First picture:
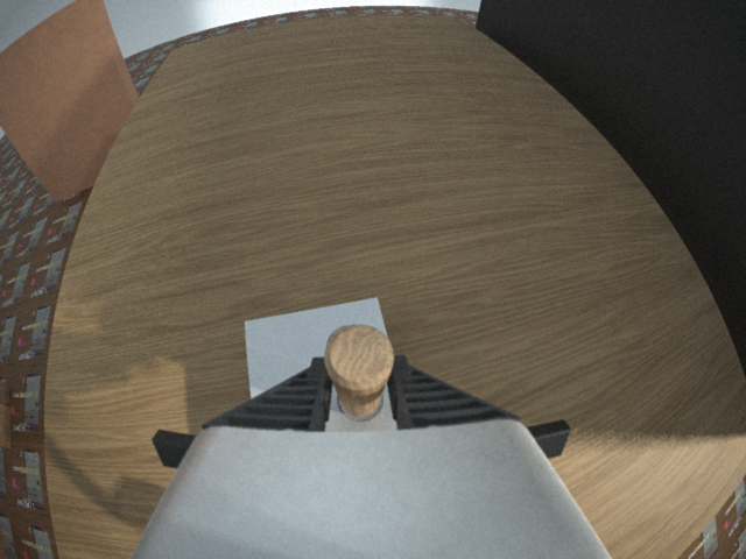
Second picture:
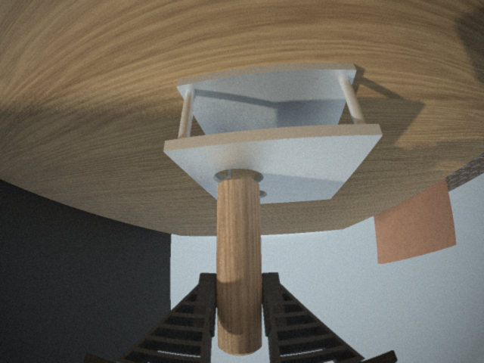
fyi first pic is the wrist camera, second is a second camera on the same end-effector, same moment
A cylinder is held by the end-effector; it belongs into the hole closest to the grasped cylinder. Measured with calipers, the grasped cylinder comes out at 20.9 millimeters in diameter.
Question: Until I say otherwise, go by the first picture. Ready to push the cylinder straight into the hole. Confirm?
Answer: Yes. It's lined up and straight, so slide it straight in.
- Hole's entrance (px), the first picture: (360, 399)
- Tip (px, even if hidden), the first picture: (360, 397)
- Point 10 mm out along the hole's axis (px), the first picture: (360, 396)
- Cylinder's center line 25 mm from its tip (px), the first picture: (359, 389)
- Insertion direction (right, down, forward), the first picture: [-0.03, 0.49, 0.87]
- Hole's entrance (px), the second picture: (238, 178)
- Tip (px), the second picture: (238, 182)
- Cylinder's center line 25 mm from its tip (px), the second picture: (238, 232)
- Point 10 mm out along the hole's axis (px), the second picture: (238, 197)
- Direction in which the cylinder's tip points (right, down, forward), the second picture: [-0.01, -0.94, 0.33]
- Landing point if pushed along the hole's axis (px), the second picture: (238, 178)
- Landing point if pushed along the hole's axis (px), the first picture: (360, 398)
